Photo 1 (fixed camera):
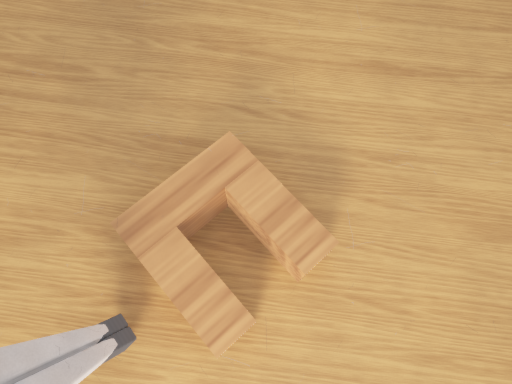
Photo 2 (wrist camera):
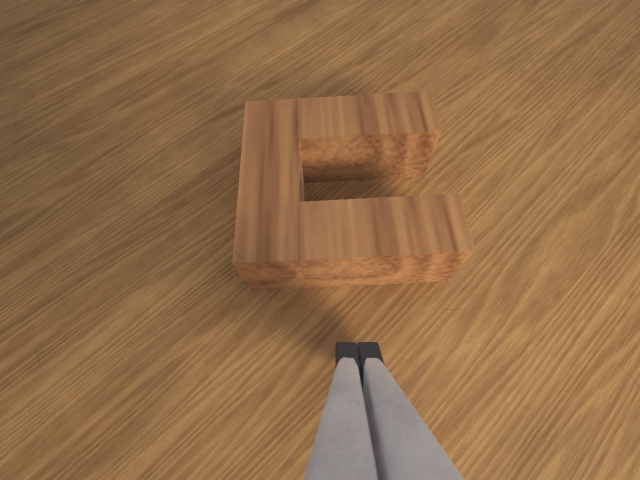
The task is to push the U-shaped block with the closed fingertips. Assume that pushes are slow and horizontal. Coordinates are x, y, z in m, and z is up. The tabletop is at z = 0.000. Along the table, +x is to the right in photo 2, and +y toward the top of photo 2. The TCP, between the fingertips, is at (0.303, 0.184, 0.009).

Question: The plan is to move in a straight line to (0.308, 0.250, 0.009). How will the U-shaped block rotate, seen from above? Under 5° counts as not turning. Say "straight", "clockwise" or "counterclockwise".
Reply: counterclockwise

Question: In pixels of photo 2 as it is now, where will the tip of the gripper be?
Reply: (361, 214)

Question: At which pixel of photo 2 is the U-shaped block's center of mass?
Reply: (332, 189)

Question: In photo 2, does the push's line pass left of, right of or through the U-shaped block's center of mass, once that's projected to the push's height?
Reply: Right of it
